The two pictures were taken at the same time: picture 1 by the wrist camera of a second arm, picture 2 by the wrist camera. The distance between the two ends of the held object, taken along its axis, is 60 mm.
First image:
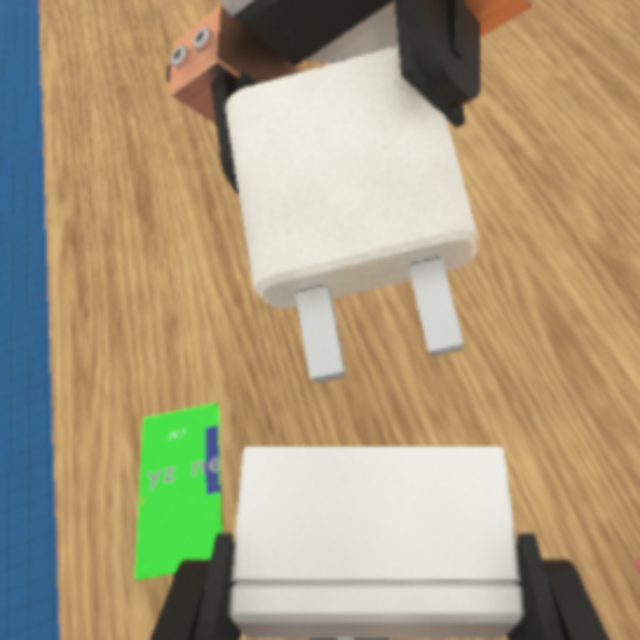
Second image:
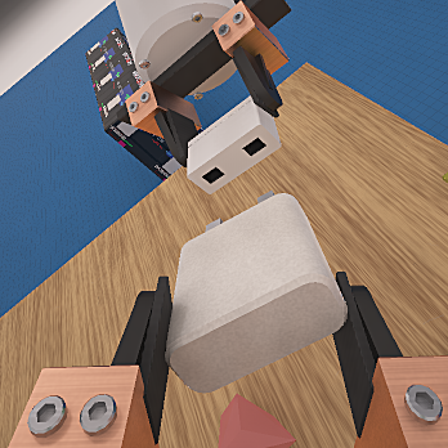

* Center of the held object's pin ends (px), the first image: (387, 366)
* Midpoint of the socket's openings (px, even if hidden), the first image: (372, 465)
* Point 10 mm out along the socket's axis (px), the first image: (371, 408)
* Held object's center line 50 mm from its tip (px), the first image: (337, 131)
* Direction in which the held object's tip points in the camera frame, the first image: [0.19, 0.93, -0.31]
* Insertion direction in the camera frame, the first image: [0.00, 0.83, -0.56]
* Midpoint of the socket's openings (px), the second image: (233, 161)
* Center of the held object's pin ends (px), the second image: (241, 211)
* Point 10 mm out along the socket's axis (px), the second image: (235, 178)
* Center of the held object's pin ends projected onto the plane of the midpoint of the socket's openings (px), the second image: (236, 173)
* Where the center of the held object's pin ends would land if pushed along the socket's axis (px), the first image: (391, 479)
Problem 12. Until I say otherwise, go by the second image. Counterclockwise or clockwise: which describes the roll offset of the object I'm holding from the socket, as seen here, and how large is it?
Clockwise, 11.2°.
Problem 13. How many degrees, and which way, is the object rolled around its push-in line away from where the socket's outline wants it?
11.2° clockwise.
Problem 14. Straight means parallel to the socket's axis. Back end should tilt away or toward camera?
away
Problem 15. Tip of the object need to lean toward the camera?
Yes
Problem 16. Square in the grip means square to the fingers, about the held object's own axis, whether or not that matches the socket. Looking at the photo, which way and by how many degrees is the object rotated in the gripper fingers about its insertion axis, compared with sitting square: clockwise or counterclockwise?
counterclockwise, 28.6°
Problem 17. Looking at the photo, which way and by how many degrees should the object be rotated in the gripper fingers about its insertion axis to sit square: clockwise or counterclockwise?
clockwise, 28.6°
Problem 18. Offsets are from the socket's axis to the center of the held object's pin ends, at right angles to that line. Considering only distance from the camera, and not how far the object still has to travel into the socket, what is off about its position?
It is too far from the camera
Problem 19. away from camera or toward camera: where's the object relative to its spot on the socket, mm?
away from camera, 6.7 mm
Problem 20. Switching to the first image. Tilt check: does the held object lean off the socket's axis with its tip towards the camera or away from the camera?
Away
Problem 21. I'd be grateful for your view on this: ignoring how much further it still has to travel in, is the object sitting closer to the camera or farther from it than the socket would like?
farther
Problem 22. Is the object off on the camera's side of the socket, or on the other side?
the other side
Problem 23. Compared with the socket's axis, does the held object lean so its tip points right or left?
Right
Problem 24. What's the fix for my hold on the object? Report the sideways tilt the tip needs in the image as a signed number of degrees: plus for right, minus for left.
-10.2°
